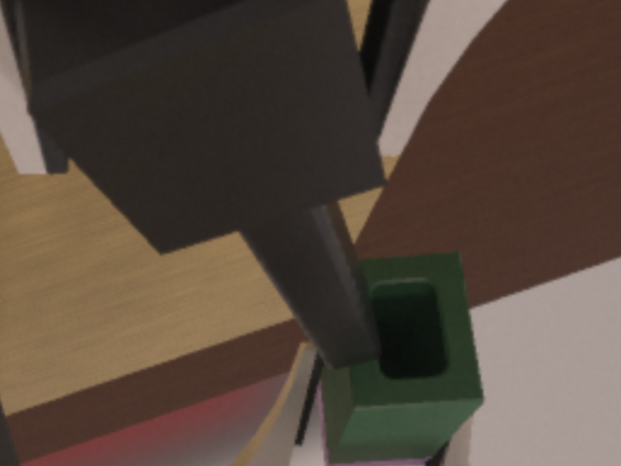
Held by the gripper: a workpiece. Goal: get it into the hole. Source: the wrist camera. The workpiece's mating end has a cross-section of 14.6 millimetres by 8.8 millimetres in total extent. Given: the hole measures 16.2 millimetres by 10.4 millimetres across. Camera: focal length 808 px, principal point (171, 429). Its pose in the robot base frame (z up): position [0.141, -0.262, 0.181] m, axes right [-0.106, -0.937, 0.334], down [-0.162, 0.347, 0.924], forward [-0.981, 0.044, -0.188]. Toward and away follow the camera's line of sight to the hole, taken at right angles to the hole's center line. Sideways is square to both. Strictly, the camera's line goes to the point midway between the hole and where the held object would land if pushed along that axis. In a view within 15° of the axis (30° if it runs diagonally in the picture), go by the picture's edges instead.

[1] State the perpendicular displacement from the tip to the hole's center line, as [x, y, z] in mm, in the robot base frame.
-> [-0.2, -9.1, 4.0]
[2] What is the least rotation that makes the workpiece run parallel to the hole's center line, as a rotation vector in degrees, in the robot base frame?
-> [-2, -1, -16]
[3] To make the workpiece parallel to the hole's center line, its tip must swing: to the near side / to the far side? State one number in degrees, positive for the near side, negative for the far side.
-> 11
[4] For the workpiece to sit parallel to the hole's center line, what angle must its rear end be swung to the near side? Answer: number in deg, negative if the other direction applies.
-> -11
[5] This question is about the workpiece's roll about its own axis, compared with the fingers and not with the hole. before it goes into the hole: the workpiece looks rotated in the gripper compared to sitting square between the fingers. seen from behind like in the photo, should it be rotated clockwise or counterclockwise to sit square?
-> clockwise
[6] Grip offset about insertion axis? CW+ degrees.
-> -6°
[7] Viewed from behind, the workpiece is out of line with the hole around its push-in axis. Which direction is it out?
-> Counterclockwise
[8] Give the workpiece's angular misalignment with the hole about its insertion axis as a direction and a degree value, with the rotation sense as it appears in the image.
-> anticlockwise 5 deg
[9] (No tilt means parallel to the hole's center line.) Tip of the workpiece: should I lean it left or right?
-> Left.
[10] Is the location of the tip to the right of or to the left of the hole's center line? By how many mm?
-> Left, 9.4 mm
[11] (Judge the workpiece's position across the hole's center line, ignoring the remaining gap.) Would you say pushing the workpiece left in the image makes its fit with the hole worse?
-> Yes
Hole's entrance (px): (408, 328)
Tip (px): (345, 321)
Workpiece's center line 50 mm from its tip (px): (271, 167)
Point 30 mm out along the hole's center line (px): (458, 230)
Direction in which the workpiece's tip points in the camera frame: [0.35, 0.18, 0.92]
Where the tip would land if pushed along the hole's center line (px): (344, 325)
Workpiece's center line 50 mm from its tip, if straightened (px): (411, 114)
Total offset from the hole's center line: 10.0 mm
